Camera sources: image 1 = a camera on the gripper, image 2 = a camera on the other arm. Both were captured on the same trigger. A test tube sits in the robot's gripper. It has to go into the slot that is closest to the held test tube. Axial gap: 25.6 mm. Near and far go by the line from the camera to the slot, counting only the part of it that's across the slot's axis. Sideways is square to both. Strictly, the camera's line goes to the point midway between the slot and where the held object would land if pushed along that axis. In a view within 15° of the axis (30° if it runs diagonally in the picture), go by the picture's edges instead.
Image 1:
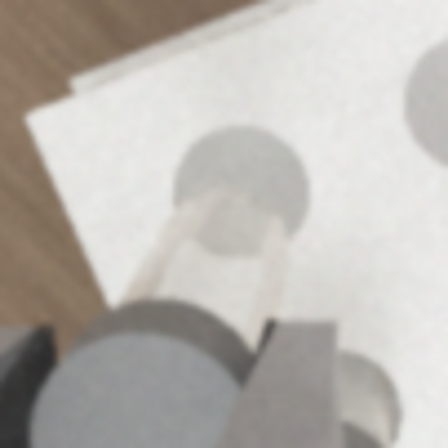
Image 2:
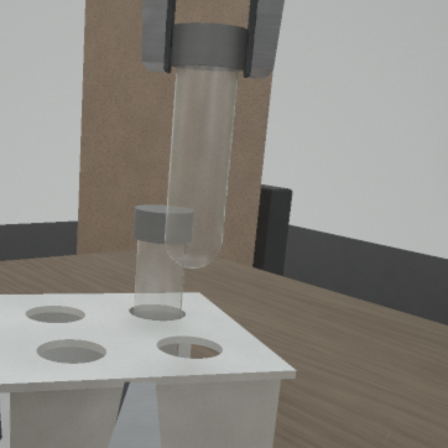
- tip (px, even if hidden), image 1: (231, 240)
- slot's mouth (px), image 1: (241, 193)
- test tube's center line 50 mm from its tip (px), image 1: (173, 372)
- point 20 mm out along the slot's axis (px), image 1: (225, 229)
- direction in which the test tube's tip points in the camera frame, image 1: [0.03, -0.19, 0.98]
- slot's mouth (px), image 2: (189, 346)
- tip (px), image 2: (191, 267)
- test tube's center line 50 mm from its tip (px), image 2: (205, 95)
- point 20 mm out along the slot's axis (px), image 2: (194, 285)
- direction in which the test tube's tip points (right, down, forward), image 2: [-0.06, 0.96, 0.26]
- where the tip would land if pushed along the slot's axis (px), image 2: (184, 346)
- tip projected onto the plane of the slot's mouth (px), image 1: (251, 193)
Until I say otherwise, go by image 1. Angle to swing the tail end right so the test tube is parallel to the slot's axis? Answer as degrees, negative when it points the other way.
0
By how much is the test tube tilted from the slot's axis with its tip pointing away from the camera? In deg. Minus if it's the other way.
0
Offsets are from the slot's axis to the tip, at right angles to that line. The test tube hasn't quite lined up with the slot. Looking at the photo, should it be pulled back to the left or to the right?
It should be pulled back to the left.
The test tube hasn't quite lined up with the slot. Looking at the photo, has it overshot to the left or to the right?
It has overshot to the right.
